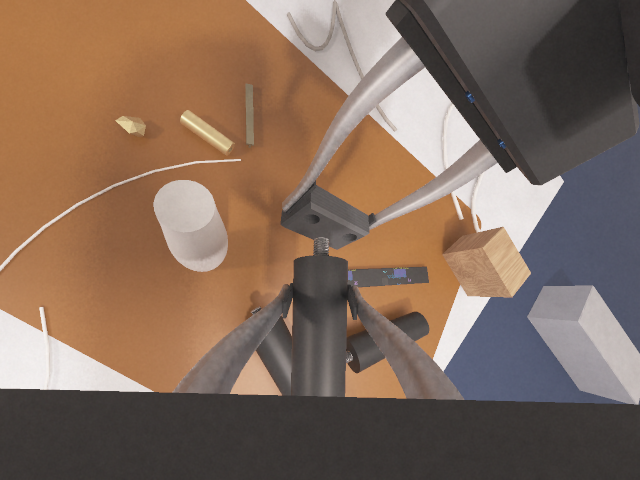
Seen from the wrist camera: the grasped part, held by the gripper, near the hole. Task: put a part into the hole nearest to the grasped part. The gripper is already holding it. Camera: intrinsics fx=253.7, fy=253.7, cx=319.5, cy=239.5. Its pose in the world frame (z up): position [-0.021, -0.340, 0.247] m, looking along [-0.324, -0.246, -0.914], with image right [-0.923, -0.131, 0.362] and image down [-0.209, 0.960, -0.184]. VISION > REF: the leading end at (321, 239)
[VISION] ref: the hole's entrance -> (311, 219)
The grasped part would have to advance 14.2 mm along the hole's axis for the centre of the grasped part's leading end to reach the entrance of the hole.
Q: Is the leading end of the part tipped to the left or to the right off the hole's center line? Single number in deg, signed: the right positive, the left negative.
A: 0
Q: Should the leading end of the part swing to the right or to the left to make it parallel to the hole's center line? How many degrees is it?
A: 0 deg
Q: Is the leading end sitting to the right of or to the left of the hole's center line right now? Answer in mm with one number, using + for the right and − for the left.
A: 6.7
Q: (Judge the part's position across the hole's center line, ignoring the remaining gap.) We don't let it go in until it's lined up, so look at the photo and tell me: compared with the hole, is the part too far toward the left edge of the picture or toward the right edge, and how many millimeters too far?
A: Toward the right edge, 6.7 mm
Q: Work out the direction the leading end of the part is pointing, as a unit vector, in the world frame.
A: [0.08, -0.99, -0.11]
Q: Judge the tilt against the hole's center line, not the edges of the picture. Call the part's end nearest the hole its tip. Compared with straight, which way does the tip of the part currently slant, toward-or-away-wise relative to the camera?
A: Toward the camera
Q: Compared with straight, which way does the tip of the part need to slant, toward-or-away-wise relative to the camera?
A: Away from the camera
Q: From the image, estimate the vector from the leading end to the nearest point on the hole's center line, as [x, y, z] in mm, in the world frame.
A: [6.6, 0.4, -1.3]
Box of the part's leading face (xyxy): [313, 237, 329, 242]
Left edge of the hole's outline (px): (303, 219)
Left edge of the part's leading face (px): (313, 239)
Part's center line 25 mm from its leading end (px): (320, 280)
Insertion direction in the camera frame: [0.02, -0.87, 0.49]
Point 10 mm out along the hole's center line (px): (310, 232)
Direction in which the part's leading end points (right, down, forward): [0.02, -0.95, 0.32]
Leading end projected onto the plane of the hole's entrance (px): (321, 220)
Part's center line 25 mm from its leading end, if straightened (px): (320, 277)
